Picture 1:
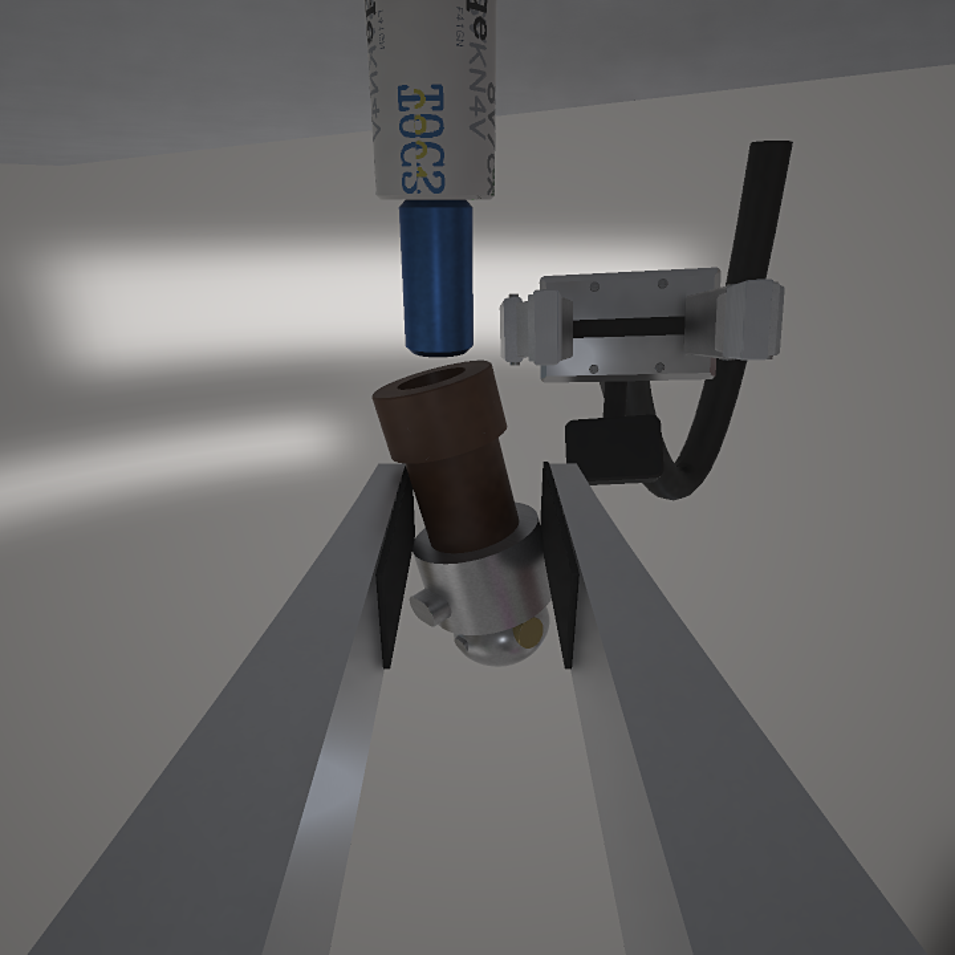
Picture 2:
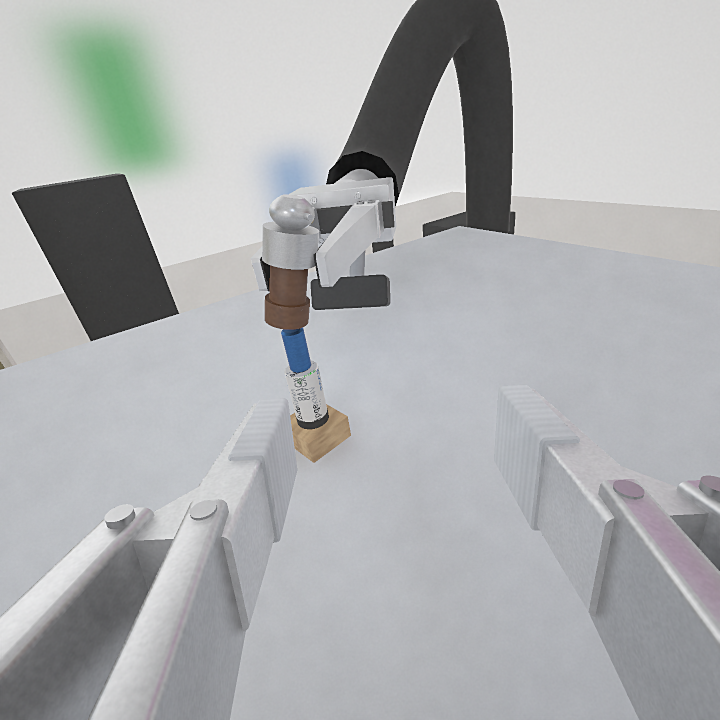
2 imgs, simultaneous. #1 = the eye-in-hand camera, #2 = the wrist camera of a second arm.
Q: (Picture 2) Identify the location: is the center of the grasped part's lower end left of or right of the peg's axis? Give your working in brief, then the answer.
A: Leading end at [286, 320], peg at [291, 328]
Gap along the axis ≈ 5.3 mm
Pushed straight on, it lands at [288, 329]
Its miss has a component of 3.1 px left
Scale that way ≈ 1.81 px/mm
Offset = 3.1 / 1.81 = 1.7 mm
Answer: left

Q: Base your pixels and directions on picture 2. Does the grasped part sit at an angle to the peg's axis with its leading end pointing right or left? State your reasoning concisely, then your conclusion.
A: Leading end at [286, 320]
50 mm back along its center line: [291, 227]
If it were straight, that would be at [264, 227]
The difference has a component of 26.6 px right
At about 2.06 px/mm, that's 26.6 / 2.06 = 12.9 mm
Its rear end leans asin(12.9 / 50) = 15° that way, so its leading end points left
Answer: left

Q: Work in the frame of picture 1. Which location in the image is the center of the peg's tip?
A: [439, 351]

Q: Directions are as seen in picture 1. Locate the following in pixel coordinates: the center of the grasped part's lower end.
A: [431, 378]

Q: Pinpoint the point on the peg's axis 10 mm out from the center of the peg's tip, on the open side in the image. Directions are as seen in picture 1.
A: [440, 402]

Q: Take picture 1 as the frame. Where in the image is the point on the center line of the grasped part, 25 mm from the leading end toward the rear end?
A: [464, 495]

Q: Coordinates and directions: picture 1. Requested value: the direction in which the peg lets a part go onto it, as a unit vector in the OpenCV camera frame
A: [0.00, -0.91, -0.41]

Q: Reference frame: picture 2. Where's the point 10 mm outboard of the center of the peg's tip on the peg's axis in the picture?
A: [287, 312]

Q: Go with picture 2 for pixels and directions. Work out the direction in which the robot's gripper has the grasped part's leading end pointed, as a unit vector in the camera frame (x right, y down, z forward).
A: [-0.14, 0.87, 0.48]

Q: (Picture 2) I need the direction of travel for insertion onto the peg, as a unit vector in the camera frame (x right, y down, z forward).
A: [0.12, 0.85, 0.51]

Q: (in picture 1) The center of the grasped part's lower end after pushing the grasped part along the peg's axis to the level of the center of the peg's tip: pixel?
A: [430, 351]
